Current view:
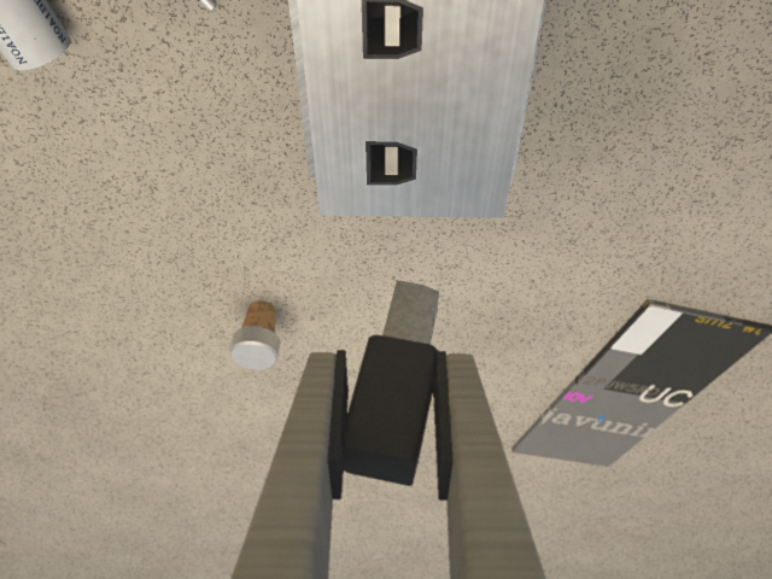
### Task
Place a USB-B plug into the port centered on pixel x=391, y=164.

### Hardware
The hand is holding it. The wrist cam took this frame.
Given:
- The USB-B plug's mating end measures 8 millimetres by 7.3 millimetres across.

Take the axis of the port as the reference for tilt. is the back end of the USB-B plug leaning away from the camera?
yes
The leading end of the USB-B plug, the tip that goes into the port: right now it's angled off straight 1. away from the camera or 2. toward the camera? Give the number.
2
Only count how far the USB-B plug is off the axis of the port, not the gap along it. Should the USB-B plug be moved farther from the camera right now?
No
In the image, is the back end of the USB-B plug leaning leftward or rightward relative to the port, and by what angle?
Leftward, 12°
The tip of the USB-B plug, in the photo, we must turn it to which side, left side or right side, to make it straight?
left
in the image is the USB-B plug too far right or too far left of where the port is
too far right
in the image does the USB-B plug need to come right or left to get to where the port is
left
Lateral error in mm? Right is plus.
4.8 mm
